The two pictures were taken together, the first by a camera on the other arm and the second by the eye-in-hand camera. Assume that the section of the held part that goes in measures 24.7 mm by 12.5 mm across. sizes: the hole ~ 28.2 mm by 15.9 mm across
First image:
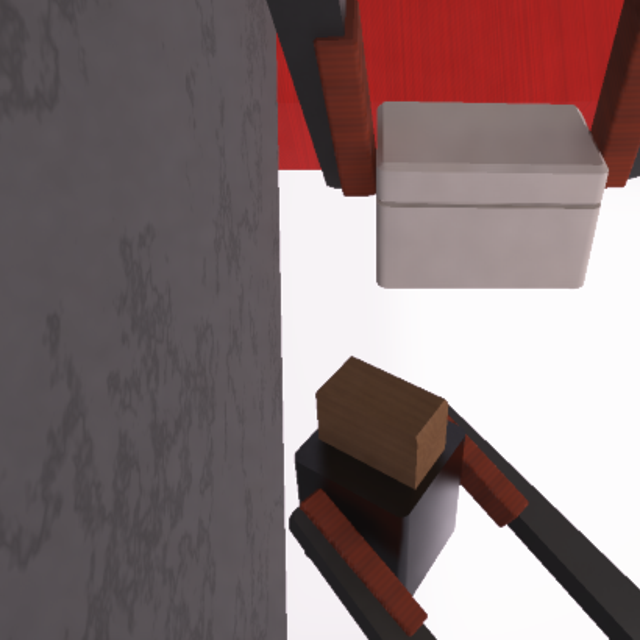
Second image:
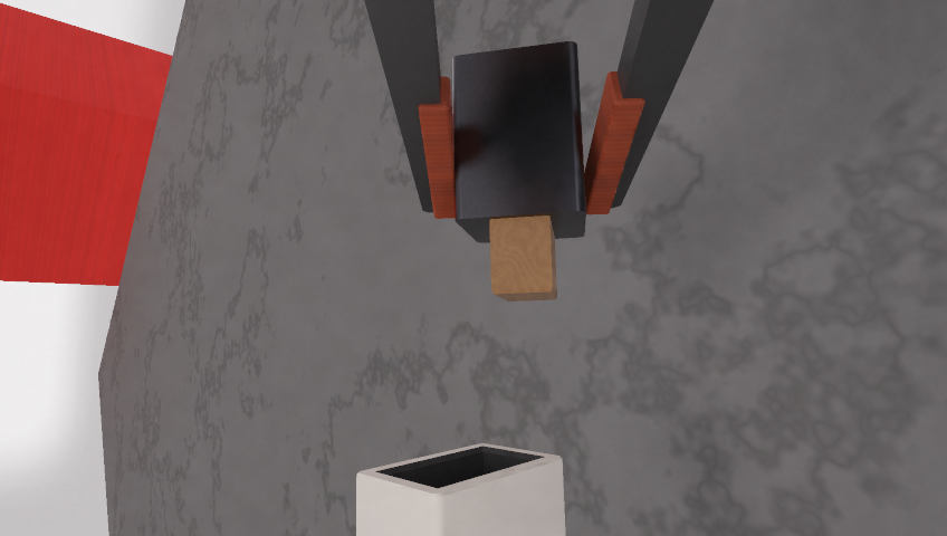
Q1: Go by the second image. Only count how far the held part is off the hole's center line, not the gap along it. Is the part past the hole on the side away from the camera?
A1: Yes
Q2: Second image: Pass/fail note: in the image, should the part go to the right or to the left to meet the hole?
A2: To the left
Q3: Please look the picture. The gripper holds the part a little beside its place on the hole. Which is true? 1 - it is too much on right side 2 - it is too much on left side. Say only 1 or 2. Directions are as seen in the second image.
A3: 1
